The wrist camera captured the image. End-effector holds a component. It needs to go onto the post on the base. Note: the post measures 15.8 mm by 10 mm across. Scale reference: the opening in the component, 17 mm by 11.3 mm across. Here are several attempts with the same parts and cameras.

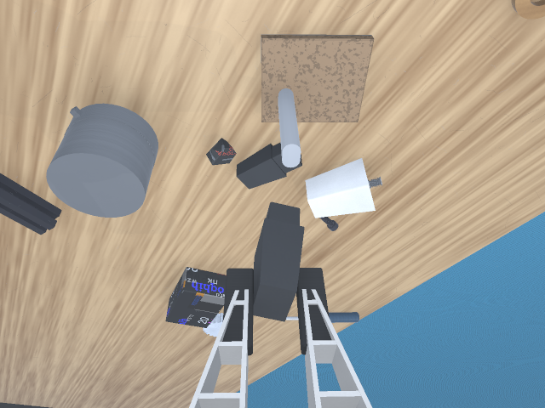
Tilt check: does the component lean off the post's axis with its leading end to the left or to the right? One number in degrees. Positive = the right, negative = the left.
+5

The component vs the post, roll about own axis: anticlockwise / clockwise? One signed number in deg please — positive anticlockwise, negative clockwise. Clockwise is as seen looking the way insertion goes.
-11

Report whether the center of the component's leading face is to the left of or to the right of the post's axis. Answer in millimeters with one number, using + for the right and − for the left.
-7.9

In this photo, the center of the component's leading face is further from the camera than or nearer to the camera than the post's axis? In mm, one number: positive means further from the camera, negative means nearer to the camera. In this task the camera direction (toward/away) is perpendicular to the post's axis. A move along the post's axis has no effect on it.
+3.8

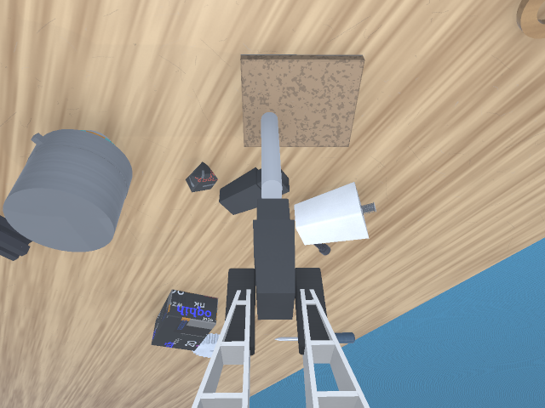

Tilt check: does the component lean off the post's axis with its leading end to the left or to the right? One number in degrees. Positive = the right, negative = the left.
0

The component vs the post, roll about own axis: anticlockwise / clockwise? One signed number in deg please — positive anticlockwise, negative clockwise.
0

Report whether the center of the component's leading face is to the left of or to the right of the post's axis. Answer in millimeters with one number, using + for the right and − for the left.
0.0

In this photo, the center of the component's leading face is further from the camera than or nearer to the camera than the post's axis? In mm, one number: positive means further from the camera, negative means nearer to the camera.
0.0

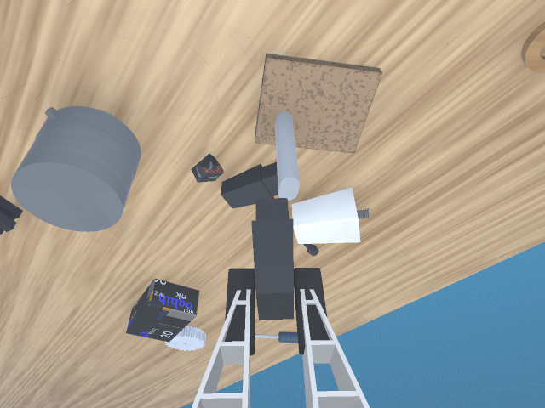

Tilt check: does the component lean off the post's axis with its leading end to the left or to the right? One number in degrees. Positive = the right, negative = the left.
0

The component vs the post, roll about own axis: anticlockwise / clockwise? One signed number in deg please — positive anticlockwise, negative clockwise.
+10

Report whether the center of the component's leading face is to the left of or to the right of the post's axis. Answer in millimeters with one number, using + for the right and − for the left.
-8.7

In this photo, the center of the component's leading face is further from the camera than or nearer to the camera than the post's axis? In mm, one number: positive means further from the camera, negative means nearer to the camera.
-4.3

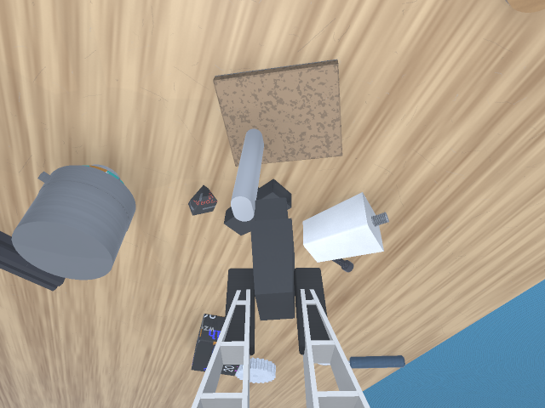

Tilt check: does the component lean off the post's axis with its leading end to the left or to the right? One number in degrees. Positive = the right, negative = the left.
-5

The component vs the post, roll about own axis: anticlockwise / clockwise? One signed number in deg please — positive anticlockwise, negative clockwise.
-4

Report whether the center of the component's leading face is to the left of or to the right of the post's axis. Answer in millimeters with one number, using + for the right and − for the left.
+14.3

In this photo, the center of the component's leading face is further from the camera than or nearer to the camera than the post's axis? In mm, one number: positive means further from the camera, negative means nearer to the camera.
-4.0

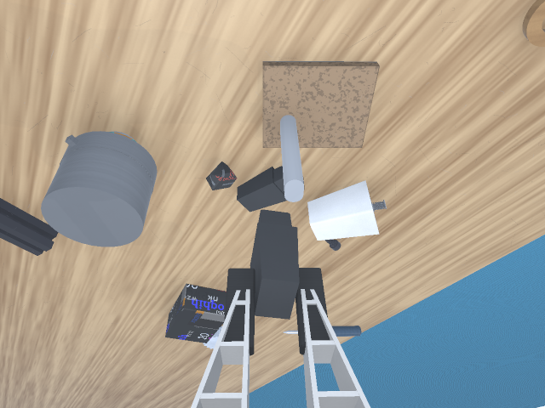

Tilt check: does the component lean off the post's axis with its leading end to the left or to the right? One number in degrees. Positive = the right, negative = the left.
-2

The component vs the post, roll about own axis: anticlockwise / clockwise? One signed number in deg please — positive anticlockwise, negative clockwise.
-9

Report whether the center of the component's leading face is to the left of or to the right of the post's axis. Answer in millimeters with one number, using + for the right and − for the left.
-12.2

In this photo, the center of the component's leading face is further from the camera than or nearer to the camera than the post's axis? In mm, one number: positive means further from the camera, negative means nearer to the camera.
-1.2

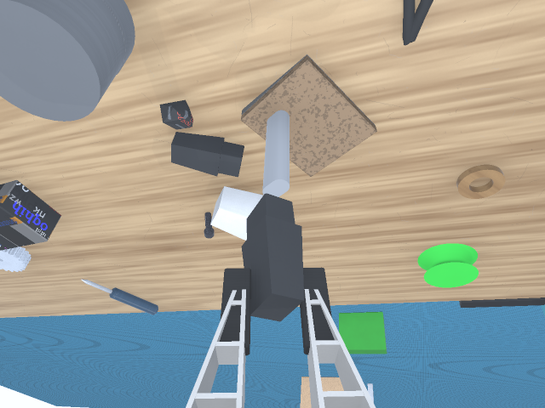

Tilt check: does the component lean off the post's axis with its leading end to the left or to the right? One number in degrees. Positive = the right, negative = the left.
-5

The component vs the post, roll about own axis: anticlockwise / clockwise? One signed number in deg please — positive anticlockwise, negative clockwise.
+16

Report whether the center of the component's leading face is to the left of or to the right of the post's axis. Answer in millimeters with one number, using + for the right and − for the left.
-3.1

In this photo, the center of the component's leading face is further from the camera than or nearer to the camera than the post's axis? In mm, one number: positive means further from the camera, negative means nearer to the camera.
-9.9

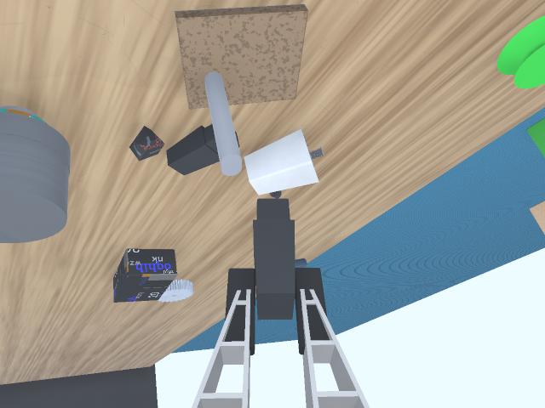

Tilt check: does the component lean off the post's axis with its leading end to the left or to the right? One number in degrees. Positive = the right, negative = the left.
+10

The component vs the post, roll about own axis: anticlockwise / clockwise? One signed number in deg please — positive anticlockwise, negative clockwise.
+1

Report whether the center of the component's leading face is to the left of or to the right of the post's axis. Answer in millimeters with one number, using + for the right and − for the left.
+13.4

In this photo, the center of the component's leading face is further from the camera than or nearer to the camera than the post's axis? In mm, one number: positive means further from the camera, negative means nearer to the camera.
+6.4

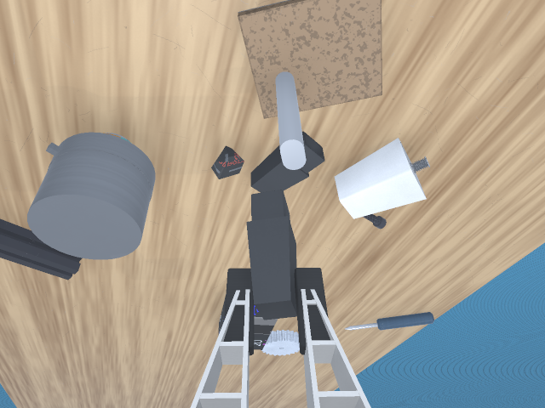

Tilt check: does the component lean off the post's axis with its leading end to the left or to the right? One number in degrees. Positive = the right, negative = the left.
0

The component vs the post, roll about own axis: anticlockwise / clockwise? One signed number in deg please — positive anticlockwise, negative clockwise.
-1

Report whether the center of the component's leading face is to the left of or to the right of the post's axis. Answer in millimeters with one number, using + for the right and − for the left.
-10.9

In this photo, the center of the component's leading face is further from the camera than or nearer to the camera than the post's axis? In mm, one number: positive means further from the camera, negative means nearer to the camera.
+21.3
